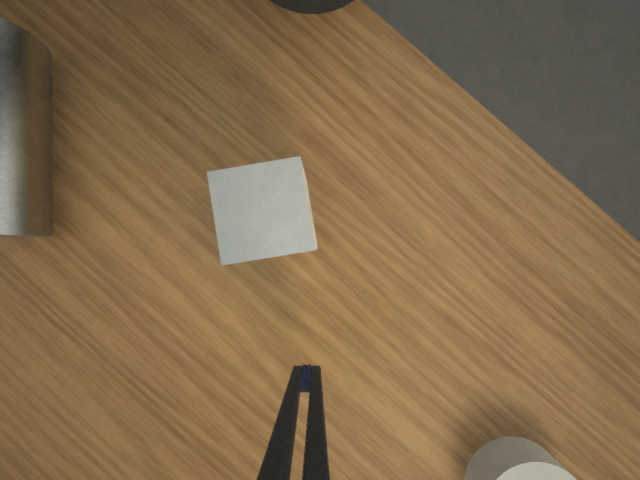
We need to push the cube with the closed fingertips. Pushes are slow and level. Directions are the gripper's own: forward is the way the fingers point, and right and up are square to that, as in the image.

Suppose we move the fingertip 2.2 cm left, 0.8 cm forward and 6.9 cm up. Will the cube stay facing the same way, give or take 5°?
No.

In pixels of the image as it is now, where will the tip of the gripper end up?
(267, 246)

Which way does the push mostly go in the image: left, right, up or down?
up
